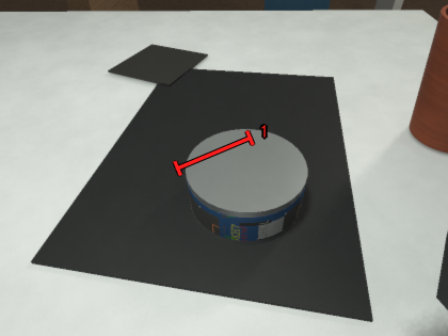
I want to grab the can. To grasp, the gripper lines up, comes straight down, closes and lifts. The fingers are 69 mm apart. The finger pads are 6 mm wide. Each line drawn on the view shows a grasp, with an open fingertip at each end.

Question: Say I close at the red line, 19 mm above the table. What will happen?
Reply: A finger catches its edge, and pushes it aside.
